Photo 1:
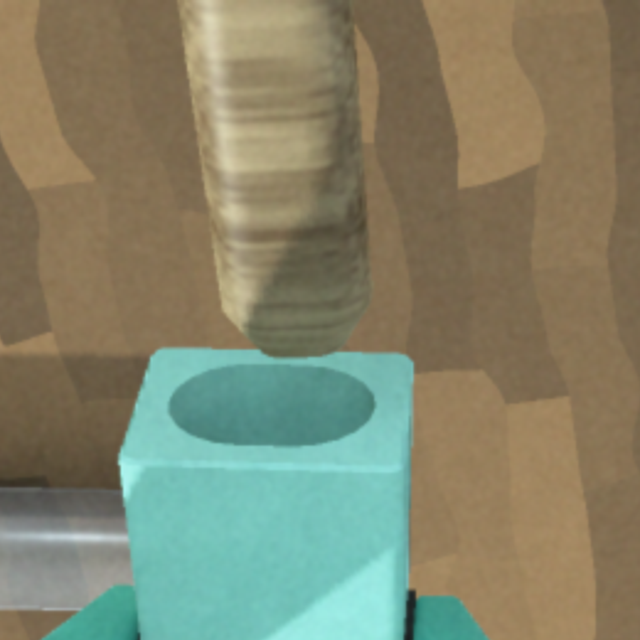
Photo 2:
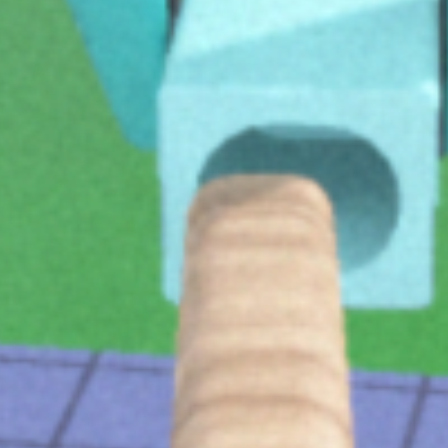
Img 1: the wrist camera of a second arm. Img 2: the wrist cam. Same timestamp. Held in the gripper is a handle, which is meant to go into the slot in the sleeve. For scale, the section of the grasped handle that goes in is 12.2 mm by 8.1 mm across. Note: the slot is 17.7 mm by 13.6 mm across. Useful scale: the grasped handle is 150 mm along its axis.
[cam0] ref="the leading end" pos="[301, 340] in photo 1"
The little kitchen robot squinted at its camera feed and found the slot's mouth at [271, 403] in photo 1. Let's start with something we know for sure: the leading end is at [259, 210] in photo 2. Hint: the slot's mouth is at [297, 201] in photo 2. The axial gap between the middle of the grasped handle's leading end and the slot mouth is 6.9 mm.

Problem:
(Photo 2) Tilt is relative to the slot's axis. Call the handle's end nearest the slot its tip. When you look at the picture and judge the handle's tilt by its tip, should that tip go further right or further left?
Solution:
The tip should go further right.
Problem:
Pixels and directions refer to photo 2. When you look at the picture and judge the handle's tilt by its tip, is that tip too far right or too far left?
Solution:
The tip is too far left.
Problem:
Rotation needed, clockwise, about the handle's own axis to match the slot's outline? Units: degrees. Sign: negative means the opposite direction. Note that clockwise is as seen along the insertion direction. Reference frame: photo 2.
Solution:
2
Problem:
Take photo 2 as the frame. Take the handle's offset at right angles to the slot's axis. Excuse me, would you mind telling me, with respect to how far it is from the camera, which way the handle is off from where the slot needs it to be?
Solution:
Too near the camera
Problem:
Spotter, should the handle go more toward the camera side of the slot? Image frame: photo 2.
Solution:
No
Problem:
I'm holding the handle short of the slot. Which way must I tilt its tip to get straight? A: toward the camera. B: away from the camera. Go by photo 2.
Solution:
A
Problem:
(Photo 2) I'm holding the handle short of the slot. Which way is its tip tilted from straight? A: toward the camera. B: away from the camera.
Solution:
B
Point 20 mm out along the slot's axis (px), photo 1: [261, 175]
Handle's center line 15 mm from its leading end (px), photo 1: [283, 169]
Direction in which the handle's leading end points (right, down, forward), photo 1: [0.07, 0.68, 0.73]
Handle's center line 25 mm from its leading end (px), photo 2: [260, 300]
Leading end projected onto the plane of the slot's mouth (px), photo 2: [263, 181]
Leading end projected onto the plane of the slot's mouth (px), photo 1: [303, 415]
